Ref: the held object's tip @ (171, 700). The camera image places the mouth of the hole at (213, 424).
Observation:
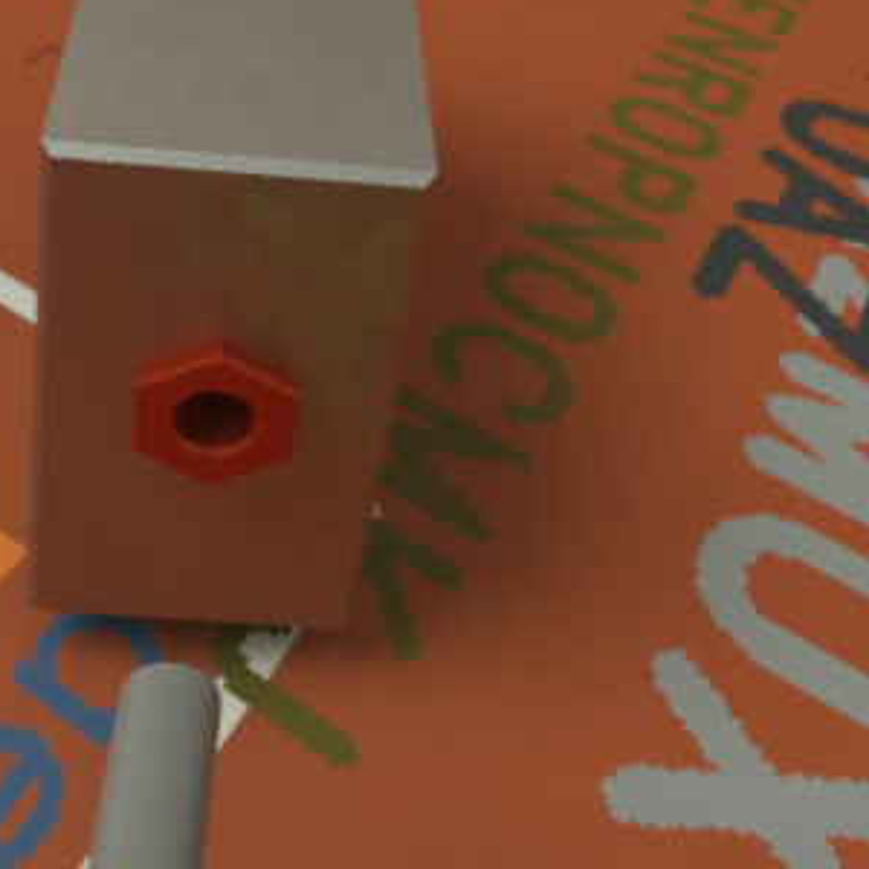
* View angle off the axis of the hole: 49 degrees
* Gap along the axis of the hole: 28 mm
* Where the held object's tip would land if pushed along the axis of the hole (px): (202, 345)
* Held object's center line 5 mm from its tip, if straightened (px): (163, 787)

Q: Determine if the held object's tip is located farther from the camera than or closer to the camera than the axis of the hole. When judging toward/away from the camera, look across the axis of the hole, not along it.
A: Closer

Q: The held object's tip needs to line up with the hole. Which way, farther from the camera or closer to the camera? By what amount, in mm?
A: Farther, 9 mm

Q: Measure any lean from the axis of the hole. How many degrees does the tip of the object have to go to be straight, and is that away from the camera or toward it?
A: 6°, toward the camera

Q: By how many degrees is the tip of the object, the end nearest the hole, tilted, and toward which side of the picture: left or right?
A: 3° to the right
